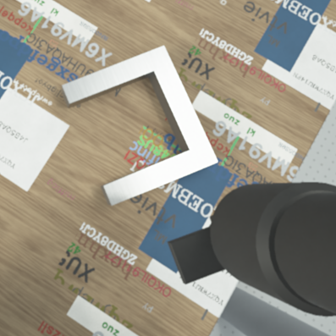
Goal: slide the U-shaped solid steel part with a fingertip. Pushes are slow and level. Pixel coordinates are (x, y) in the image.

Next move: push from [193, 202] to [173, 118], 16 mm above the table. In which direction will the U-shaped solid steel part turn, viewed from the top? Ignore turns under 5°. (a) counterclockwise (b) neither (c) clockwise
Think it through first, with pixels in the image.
In the image, it goes mostly up.
The center of mass is at [147, 120].
The push's line passes right of the center of mass.
Pushing up, right of the center of mass, turns it counterclockwise.
Answer: a
